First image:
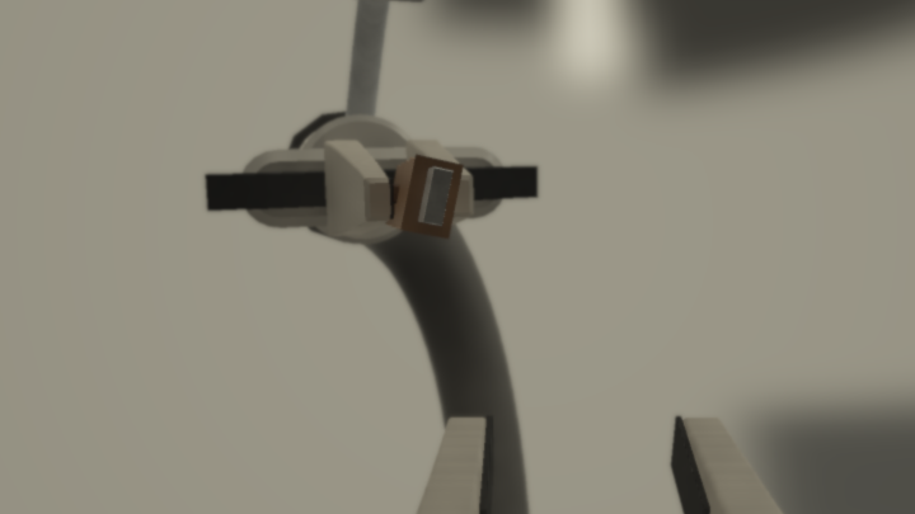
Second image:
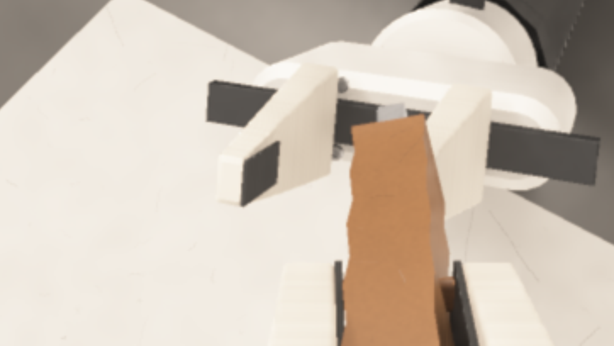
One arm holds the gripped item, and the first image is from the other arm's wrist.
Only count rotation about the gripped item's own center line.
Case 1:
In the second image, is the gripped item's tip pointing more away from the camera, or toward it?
Away

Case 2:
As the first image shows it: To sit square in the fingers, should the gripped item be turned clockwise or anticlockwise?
Anticlockwise
